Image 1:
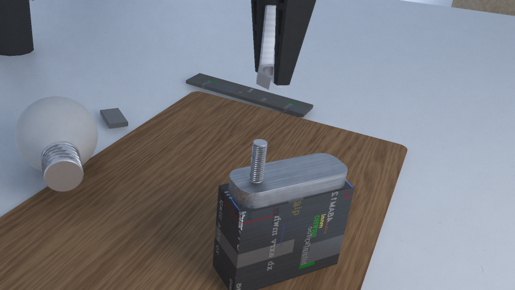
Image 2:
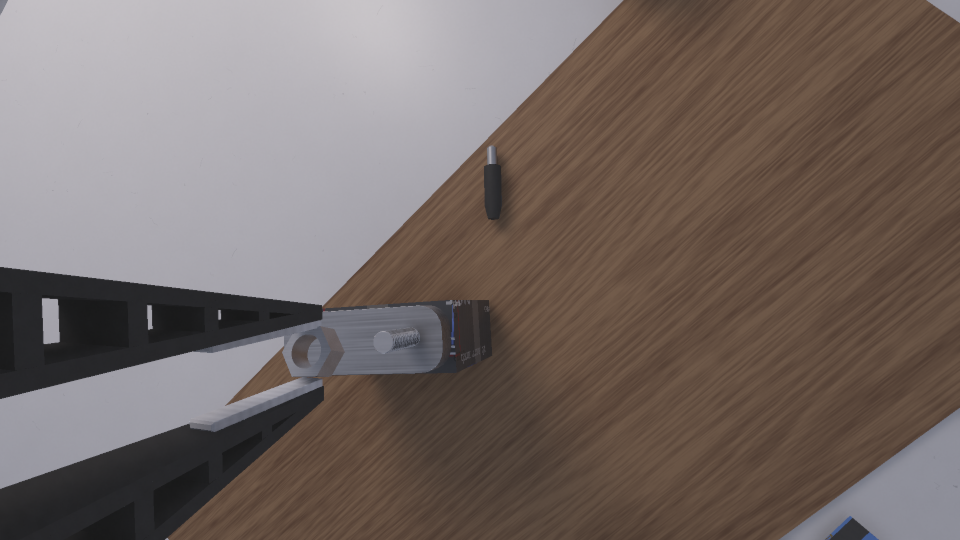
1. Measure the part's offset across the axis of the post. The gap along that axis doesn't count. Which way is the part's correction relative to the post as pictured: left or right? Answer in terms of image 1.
Left
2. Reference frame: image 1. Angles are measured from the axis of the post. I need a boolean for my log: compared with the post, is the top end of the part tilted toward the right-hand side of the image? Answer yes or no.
yes
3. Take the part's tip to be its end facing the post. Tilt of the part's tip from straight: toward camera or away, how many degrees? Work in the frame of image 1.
Away, 9°
